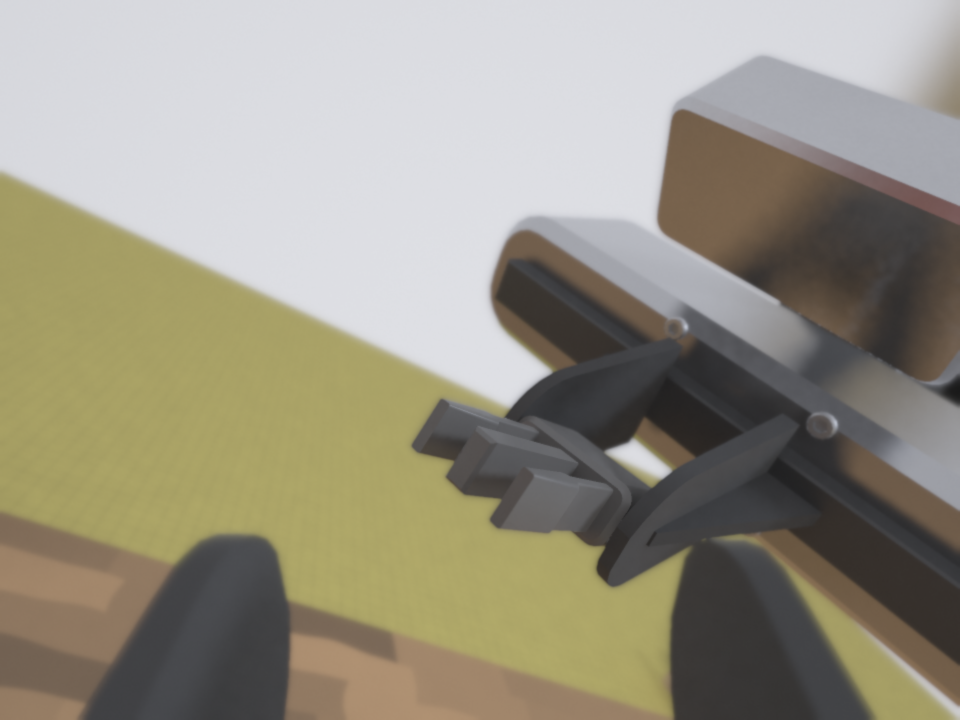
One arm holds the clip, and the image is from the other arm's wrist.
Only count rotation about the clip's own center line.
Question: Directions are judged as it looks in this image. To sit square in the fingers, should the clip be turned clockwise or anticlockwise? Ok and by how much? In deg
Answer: Clockwise, 4°
